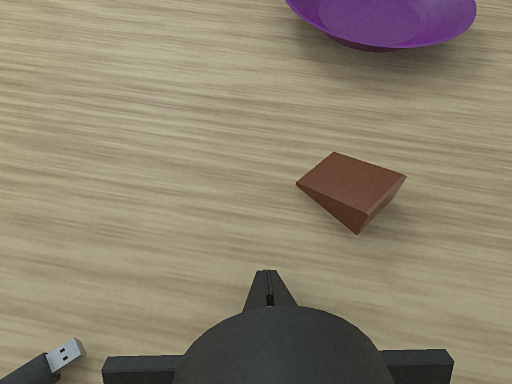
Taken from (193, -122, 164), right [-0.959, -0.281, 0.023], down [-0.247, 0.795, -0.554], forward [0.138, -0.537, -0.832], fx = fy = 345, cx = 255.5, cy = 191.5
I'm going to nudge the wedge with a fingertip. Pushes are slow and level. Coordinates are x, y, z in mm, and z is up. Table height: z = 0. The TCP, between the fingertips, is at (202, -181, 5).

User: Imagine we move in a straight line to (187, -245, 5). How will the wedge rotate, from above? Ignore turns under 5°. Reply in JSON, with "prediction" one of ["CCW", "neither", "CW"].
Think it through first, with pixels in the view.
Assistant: The push goes from (266, 274) to (320, 178).
In the view, it goes mostly up.
The center of mass is at (354, 190).
The push's line passes left of the center of mass.
Pushing up, left of the center of mass, turns it clockwise.
Answer: {"prediction": "CW"}

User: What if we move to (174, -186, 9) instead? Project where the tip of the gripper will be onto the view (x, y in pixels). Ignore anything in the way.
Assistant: (327, 277)

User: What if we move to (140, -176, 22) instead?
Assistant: (412, 312)

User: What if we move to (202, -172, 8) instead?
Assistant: (261, 289)
